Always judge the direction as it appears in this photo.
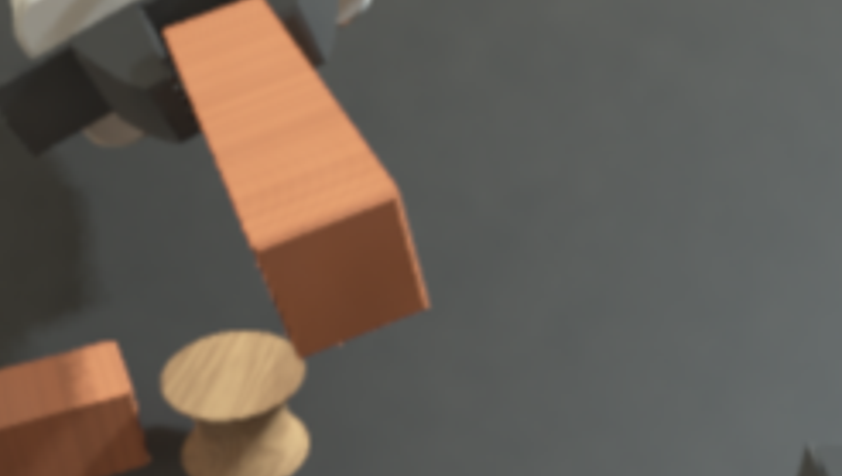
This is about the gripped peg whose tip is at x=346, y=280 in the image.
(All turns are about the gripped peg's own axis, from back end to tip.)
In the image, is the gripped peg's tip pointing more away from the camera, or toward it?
toward

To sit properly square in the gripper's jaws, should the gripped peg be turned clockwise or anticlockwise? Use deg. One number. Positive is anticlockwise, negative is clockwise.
9
